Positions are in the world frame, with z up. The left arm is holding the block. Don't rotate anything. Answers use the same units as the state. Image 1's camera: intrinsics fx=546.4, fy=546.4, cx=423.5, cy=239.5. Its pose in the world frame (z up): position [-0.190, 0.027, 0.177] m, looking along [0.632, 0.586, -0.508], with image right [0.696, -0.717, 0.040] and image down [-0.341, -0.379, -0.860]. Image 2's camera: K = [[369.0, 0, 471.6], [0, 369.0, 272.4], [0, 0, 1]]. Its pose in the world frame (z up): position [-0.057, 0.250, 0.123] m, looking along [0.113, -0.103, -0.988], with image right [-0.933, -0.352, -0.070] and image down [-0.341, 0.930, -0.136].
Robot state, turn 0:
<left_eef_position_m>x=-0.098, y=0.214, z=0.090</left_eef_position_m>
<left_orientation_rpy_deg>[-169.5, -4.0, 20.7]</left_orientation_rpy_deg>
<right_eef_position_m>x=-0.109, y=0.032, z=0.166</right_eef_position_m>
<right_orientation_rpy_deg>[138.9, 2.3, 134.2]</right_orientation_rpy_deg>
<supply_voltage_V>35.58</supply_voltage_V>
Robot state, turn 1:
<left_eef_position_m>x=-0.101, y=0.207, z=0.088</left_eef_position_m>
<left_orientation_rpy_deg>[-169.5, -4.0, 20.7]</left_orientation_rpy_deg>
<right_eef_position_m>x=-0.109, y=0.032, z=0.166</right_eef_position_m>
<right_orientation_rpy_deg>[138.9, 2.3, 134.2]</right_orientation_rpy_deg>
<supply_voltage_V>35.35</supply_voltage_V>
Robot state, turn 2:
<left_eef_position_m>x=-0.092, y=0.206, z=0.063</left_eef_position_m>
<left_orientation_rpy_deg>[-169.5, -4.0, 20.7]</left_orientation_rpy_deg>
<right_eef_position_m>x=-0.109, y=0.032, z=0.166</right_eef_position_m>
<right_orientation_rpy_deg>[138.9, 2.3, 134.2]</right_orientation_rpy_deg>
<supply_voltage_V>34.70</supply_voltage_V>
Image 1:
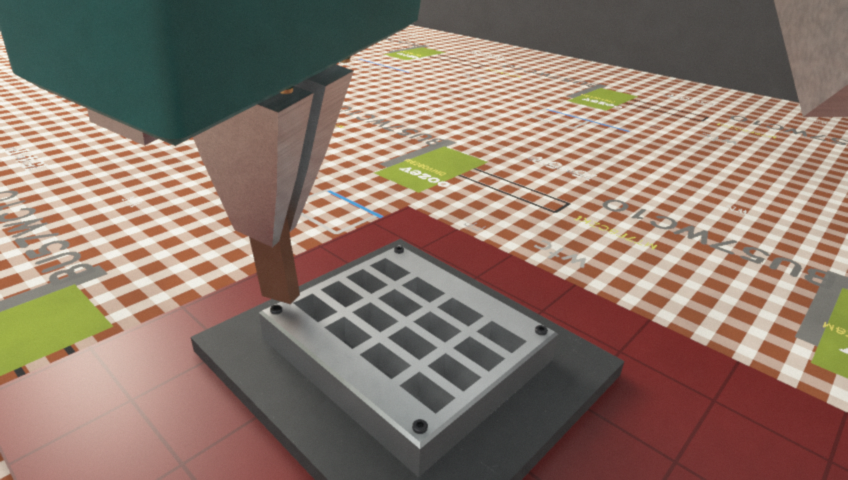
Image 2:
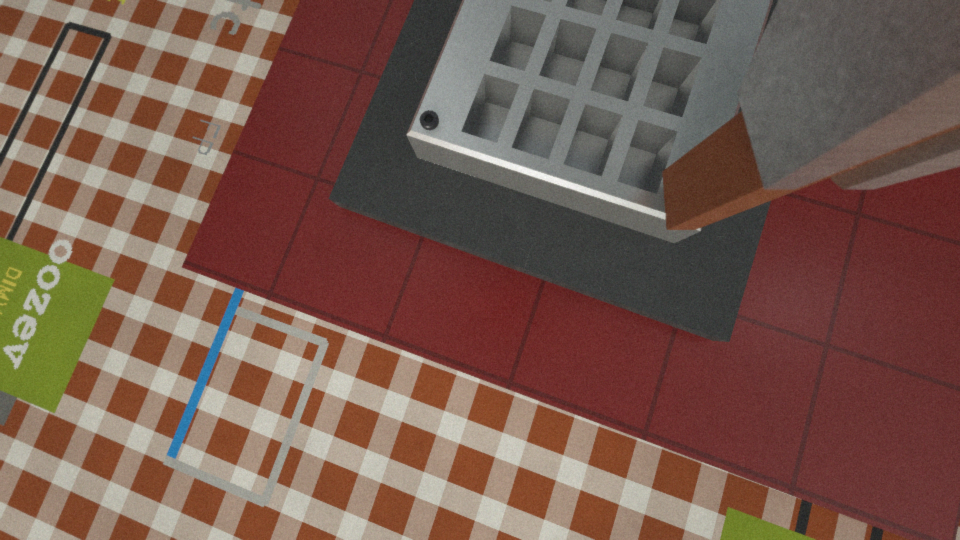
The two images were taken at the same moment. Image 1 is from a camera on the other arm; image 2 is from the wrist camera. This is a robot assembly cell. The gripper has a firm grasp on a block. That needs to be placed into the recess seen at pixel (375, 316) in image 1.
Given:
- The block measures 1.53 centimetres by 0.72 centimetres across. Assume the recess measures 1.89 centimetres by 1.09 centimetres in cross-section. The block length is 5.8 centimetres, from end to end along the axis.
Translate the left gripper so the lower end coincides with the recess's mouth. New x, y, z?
x=-0.067, y=0.171, z=0.059

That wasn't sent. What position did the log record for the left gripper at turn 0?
x=-0.098, y=0.214, z=0.090

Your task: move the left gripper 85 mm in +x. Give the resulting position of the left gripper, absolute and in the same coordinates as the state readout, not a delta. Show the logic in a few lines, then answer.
Now at x=-0.092, y=0.206, z=0.063
Move by x=0.085, y=0.000, z=0.000
x: -0.092 + 0.085 = -0.007
y: 0.206 + 0.000 = 0.206
z: 0.063 + 0.000 = 0.063
So: x=-0.007, y=0.206, z=0.063
